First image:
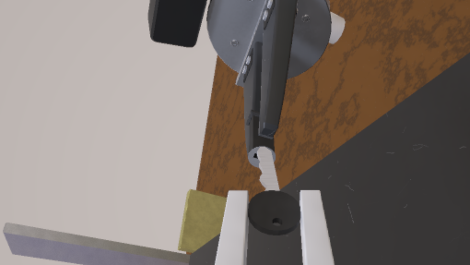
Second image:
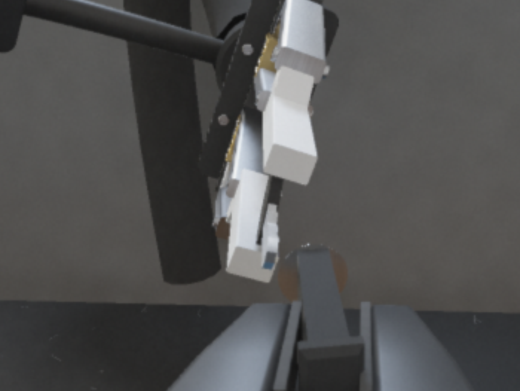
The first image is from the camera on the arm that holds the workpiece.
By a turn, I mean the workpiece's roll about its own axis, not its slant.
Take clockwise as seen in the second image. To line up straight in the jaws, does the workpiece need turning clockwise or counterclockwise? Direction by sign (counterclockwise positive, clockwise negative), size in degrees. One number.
-6.9
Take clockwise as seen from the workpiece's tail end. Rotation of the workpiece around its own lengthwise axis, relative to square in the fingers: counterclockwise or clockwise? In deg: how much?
clockwise, 6.9 degrees
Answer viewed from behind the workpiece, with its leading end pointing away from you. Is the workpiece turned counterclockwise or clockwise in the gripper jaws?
clockwise
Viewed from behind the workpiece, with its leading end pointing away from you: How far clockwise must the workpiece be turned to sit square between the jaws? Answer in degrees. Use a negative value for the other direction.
-6.9
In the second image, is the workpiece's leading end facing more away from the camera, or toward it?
toward
